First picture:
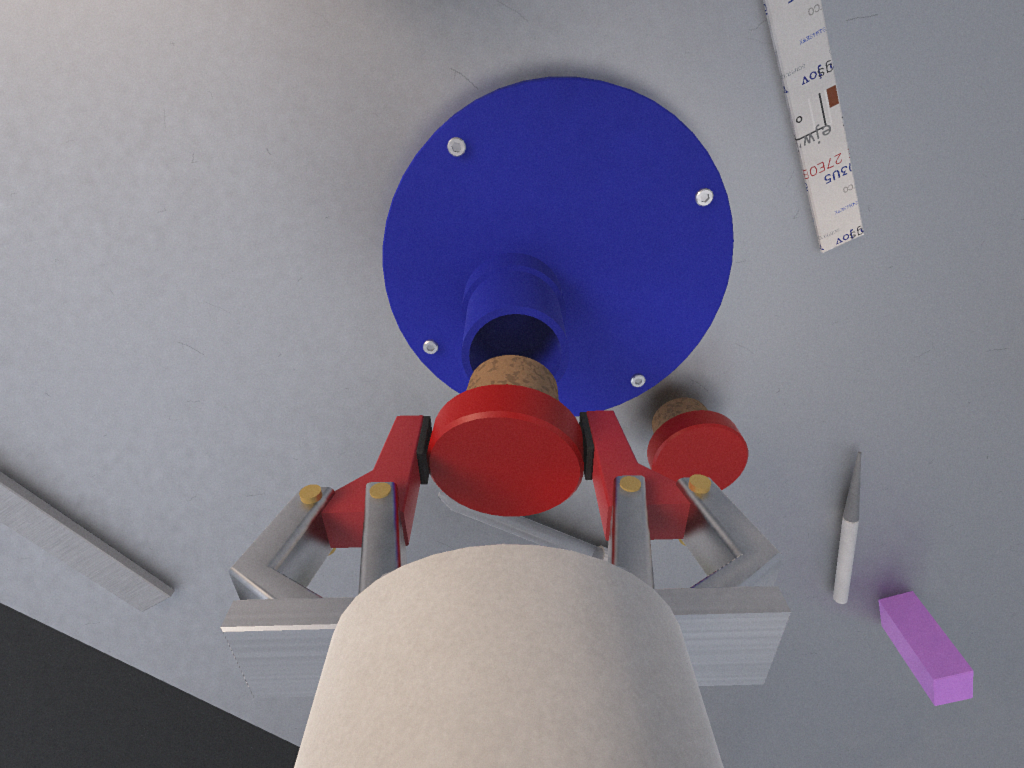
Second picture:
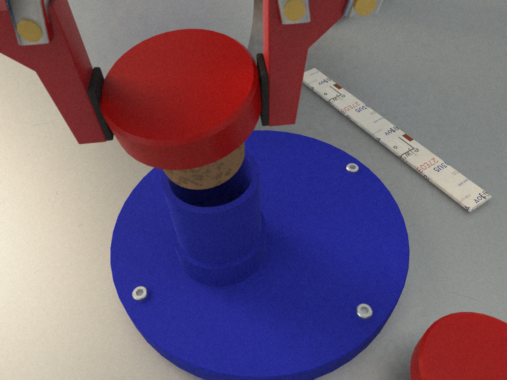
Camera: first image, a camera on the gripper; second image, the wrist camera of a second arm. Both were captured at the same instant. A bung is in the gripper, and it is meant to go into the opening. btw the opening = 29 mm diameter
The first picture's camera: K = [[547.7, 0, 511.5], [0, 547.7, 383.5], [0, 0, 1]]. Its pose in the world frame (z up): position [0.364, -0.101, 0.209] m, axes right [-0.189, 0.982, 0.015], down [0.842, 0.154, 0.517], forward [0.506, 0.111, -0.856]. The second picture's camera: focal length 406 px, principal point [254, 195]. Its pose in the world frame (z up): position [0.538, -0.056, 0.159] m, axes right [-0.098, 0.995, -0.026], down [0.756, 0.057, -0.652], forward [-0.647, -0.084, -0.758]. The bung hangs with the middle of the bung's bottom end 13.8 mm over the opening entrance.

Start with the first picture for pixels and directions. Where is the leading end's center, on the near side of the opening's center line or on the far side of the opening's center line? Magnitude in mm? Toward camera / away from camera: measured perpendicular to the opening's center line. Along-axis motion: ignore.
3.9 mm to the far side
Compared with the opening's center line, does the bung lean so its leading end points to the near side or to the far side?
near side
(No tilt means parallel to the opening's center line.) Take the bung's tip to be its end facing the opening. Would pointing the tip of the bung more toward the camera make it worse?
Yes
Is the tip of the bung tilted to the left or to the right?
The tip is tilted to the right.
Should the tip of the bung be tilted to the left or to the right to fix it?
The tip should be tilted to the left.
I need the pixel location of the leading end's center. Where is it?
[513, 390]
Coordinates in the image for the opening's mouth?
[515, 356]
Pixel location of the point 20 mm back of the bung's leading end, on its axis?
[507, 439]
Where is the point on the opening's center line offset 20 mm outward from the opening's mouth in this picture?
[516, 390]
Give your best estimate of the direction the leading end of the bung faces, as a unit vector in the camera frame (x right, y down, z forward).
[0.07, -0.65, 0.75]
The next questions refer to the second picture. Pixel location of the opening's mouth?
[210, 174]
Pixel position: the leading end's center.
[203, 153]
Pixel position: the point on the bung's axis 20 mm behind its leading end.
[187, 109]
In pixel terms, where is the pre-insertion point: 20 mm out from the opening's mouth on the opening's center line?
[203, 129]
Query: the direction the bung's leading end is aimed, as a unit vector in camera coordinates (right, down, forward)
[0.10, 0.51, 0.86]
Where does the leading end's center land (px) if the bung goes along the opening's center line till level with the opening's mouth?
[208, 183]
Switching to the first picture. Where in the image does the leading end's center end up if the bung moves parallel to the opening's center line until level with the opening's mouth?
[512, 367]
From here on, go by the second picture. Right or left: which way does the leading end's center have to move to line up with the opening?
right
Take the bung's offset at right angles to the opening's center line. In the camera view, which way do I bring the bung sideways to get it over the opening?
To the right
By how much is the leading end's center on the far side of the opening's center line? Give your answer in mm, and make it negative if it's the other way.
-3.8
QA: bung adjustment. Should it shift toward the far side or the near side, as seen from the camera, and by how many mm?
Far side, 3.8 mm
